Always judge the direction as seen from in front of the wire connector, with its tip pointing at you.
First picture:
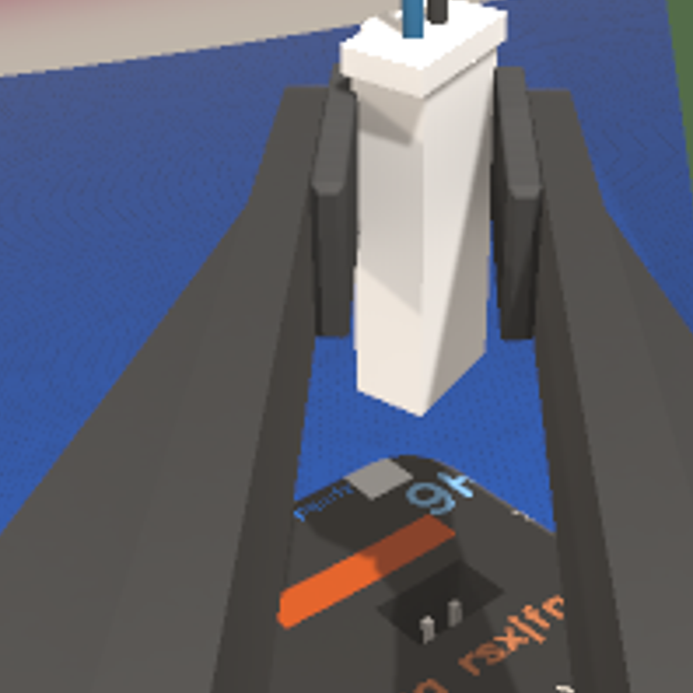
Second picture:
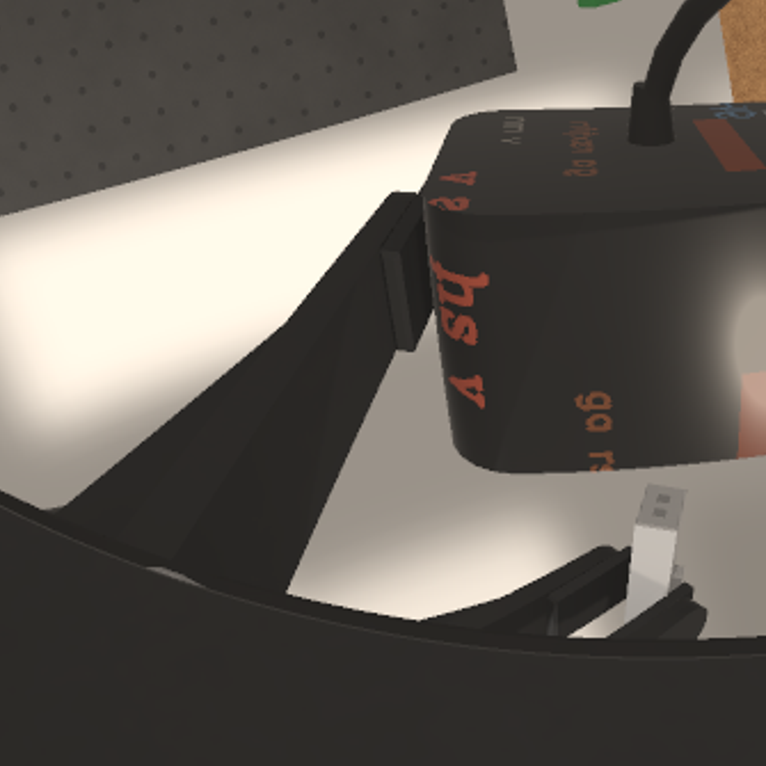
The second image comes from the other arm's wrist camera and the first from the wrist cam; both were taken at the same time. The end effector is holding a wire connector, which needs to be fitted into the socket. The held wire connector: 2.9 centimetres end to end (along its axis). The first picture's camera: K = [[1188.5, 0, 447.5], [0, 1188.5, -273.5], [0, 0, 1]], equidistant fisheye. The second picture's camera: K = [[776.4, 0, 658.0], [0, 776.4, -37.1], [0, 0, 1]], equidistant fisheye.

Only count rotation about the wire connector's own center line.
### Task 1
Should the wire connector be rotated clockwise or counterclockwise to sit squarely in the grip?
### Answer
Clockwise
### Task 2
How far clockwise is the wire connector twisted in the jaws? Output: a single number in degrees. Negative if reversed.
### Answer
-32
